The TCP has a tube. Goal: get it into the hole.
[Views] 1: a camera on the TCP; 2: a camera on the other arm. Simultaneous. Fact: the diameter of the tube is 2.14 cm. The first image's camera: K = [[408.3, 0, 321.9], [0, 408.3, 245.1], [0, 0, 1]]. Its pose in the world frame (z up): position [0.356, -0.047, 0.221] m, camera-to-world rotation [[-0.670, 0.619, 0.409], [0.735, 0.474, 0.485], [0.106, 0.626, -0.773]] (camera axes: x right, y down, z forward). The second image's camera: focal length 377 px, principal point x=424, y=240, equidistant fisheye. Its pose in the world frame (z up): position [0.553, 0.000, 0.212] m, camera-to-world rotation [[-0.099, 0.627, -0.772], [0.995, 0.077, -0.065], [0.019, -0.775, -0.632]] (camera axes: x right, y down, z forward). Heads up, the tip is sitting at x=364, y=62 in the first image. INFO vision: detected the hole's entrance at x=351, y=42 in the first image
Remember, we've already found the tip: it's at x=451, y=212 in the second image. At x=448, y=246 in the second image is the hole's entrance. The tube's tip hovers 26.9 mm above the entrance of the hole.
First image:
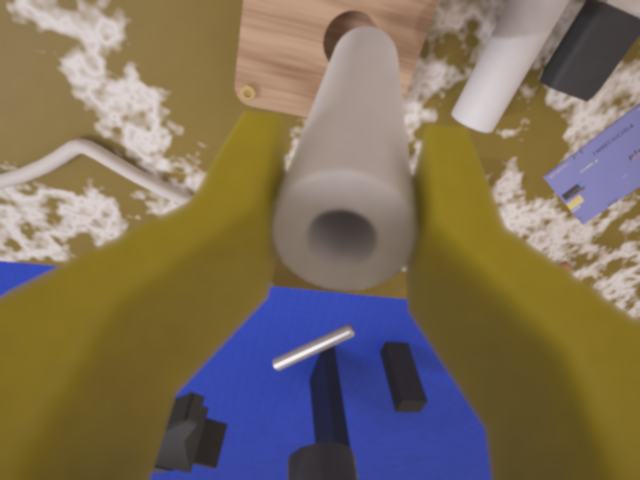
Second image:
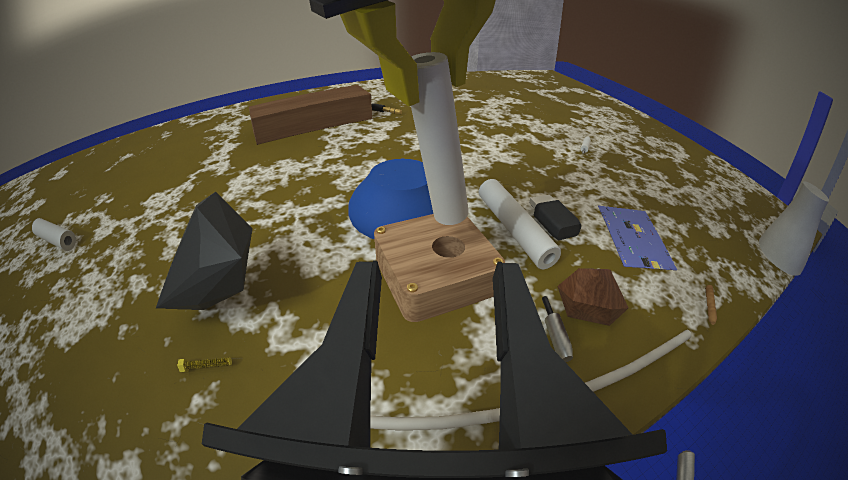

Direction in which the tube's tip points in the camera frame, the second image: [0.17, 0.68, 0.71]
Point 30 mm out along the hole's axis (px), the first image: x=366, y=65
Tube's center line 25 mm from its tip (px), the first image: x=361, y=85

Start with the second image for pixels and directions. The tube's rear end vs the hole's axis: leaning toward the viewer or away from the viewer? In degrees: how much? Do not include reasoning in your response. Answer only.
8 degrees toward

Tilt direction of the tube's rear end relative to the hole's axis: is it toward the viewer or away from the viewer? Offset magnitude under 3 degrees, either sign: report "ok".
Toward
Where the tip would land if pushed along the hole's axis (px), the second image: x=448, y=246
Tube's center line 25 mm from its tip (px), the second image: x=445, y=180
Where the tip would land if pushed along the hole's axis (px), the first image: x=351, y=42

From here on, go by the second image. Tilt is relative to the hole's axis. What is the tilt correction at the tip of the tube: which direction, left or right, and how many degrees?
Left, 10°

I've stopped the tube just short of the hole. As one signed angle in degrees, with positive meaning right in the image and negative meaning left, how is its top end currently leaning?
-10°
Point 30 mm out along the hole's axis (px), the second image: x=451, y=208
